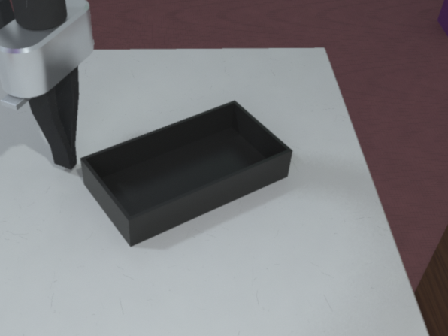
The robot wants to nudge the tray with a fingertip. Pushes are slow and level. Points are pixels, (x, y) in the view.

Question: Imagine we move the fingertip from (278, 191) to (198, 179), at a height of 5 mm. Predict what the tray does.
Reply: It slides, and turns counterclockwise by about 20° (seen from above).
